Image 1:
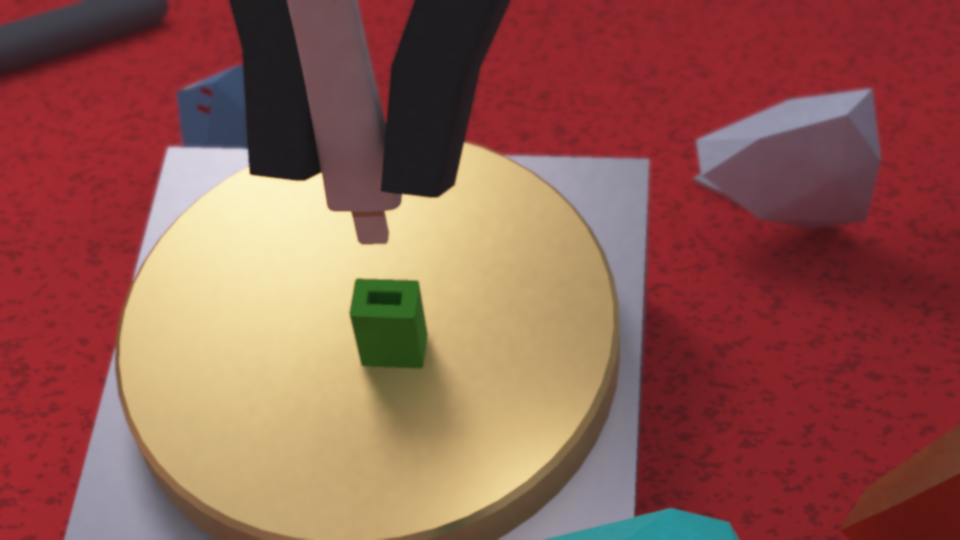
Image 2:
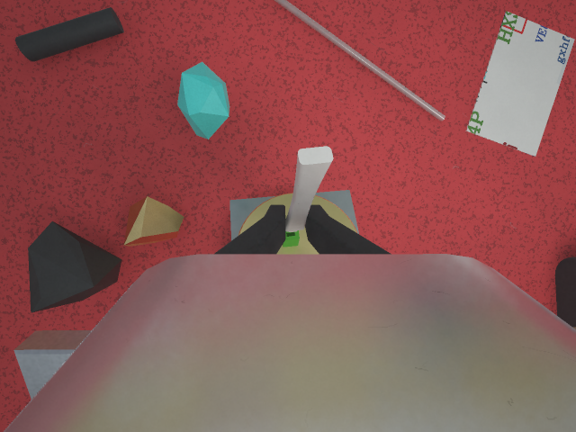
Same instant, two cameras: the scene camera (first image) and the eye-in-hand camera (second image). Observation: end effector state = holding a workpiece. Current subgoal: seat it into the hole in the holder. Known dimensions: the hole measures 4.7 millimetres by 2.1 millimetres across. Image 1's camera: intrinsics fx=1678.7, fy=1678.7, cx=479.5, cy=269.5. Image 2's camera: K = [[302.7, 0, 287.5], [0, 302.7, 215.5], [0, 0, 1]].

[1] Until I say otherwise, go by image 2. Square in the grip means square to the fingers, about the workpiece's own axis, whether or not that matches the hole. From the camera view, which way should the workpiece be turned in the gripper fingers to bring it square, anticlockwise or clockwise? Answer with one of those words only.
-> clockwise
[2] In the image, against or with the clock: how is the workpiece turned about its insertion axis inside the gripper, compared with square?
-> against the clock
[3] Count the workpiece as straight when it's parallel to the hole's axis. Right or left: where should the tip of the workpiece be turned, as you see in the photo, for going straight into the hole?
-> right
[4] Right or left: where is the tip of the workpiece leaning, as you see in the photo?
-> left
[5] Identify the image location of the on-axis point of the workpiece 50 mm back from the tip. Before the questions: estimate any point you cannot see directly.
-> (304, 191)
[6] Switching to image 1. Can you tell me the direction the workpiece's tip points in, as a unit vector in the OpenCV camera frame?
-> [0.09, 0.65, 0.76]
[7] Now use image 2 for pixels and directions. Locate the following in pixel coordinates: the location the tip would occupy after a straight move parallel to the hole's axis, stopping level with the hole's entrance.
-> (291, 237)
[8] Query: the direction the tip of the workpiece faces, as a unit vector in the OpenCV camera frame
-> [-0.07, 0.33, 0.94]
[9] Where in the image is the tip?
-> (292, 230)
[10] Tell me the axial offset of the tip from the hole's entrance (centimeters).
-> 1.03 cm
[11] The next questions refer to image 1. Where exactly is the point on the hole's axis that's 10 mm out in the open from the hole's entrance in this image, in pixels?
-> (375, 254)
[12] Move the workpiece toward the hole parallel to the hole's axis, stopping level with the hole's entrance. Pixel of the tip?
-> (383, 286)
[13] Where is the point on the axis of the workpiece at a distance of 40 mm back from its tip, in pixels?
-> (325, 13)
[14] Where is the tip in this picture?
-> (374, 241)
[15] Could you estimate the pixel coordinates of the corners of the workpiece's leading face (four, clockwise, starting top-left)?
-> (362, 238), (387, 237), (386, 244), (361, 245)
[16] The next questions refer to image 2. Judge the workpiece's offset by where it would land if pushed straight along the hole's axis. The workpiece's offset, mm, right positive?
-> 0.8 mm
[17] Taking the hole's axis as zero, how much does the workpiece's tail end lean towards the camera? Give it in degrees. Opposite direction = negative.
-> 3.1
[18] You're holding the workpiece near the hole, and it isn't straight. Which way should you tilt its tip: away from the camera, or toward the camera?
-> toward
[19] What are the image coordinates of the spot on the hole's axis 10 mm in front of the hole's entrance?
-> (291, 227)
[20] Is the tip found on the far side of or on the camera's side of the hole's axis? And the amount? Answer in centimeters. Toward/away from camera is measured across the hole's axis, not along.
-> Camera's side, 0.18 cm
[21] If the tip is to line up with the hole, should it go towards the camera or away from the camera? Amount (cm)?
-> Away, 0.18 cm
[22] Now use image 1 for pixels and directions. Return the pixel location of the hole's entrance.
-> (384, 297)
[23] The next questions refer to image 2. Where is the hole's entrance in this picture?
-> (290, 234)
